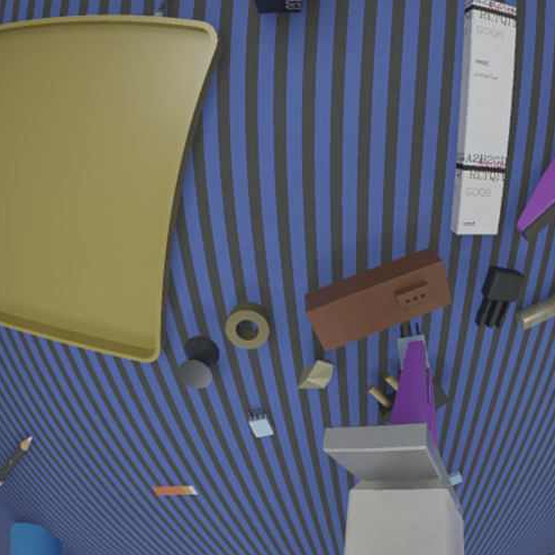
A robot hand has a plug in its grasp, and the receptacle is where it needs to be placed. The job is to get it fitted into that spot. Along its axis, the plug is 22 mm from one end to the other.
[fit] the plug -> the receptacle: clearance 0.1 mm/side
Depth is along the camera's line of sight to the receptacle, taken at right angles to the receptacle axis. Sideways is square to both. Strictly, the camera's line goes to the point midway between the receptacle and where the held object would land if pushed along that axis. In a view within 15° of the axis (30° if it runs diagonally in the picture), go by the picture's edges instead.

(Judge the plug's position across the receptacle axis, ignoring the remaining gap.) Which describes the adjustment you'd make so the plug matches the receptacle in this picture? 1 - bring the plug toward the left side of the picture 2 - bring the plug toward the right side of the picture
2
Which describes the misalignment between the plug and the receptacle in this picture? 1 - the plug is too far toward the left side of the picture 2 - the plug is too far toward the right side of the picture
1
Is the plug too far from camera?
Yes
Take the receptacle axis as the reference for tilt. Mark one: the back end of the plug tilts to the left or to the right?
left
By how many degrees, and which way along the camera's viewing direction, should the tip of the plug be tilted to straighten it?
17° away from the camera
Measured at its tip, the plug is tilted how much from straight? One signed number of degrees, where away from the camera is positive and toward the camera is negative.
-17°
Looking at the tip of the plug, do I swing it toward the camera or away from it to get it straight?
Away
